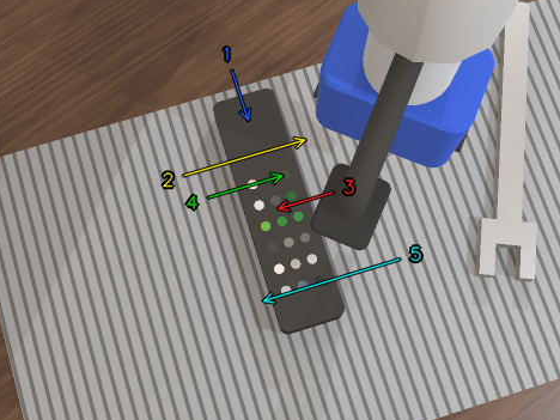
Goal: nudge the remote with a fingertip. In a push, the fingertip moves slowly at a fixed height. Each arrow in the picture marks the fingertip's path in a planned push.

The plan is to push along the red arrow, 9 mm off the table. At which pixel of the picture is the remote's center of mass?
(277, 209)

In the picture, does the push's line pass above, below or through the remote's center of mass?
Through it

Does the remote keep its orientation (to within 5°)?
Yes.
